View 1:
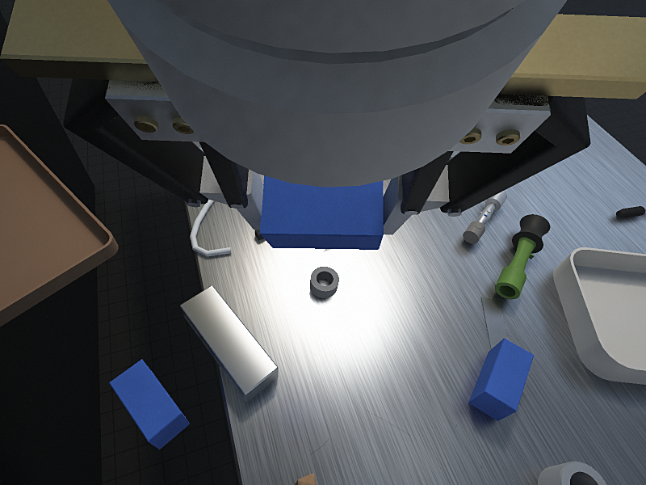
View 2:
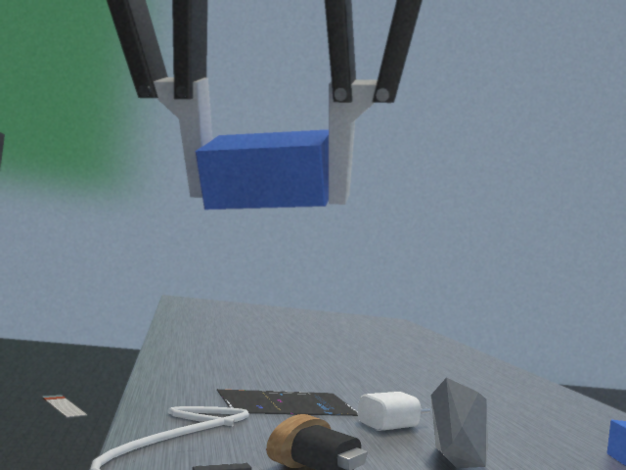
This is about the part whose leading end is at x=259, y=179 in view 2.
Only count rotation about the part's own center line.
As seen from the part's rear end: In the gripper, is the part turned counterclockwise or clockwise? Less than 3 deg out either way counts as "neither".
Clockwise
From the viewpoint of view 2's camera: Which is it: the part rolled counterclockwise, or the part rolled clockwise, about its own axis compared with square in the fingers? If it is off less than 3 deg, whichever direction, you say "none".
Counterclockwise
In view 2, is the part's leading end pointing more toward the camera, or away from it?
Toward
